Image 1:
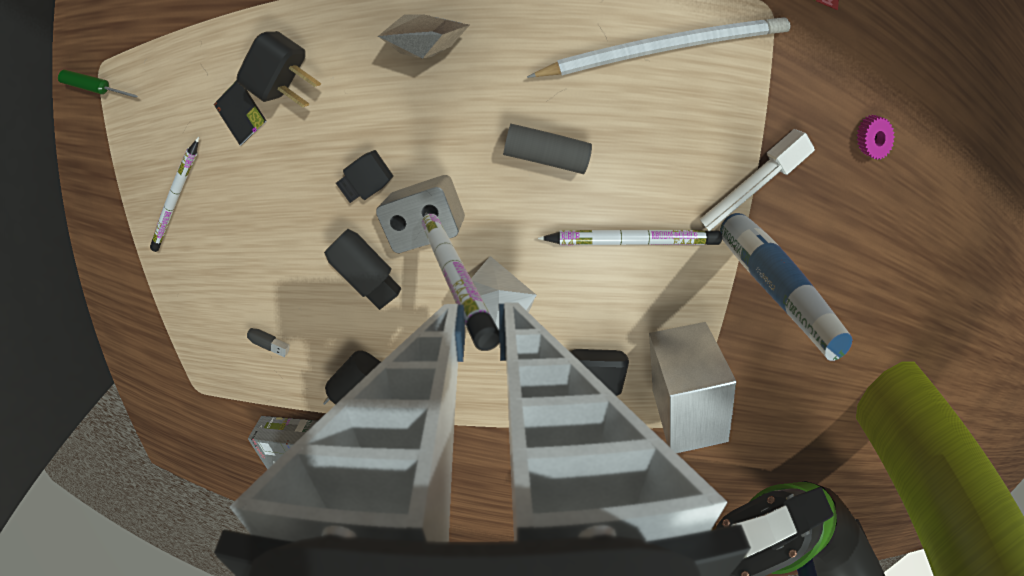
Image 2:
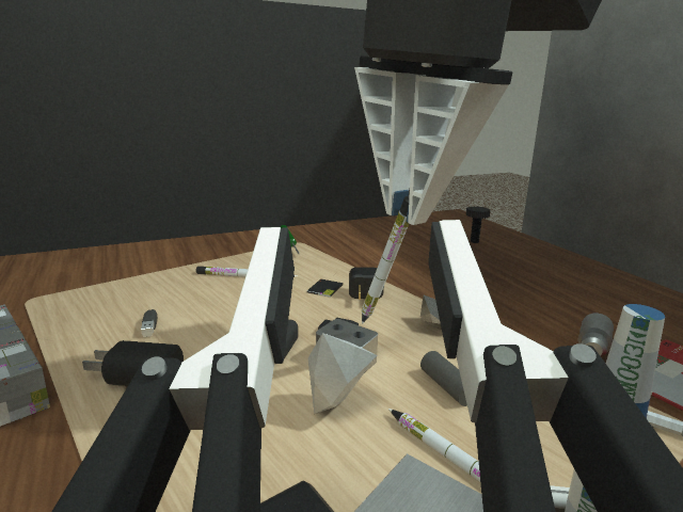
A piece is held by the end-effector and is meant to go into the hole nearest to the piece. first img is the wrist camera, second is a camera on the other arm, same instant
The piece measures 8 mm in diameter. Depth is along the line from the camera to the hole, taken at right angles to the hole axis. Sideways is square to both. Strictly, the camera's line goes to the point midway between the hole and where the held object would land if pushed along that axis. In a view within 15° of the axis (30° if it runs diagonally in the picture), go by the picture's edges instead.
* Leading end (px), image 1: (426, 213)
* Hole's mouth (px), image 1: (430, 212)
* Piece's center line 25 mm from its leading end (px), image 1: (435, 233)
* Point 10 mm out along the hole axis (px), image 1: (425, 220)
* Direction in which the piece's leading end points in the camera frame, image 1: [-0.33, -0.48, 0.81]
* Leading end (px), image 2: (362, 323)
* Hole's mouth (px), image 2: (359, 334)
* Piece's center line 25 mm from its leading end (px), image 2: (372, 297)
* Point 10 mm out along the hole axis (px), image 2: (359, 321)
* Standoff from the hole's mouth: 7.9 mm
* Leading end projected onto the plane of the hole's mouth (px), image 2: (361, 333)
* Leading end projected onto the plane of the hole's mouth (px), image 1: (429, 207)
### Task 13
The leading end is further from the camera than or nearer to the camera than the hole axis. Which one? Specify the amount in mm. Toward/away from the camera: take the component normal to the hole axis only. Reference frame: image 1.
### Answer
2.2 mm nearer
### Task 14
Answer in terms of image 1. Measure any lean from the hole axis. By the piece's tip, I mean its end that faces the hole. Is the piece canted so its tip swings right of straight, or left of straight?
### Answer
Left
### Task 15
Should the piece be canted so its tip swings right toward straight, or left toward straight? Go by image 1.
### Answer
Right
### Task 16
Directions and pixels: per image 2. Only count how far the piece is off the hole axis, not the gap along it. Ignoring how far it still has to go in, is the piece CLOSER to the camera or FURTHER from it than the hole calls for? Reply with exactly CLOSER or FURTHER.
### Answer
FURTHER
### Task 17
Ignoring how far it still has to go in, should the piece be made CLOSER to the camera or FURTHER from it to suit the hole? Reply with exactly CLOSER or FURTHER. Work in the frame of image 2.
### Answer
CLOSER
